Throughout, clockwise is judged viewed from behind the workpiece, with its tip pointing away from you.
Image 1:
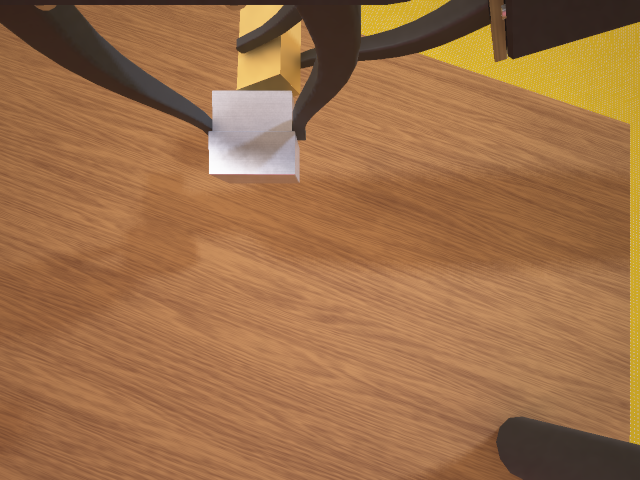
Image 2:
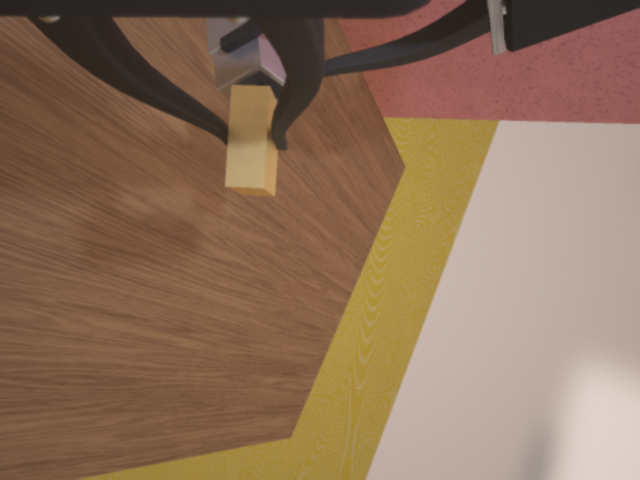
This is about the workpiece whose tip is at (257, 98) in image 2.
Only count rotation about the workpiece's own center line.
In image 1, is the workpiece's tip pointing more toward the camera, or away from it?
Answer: Toward
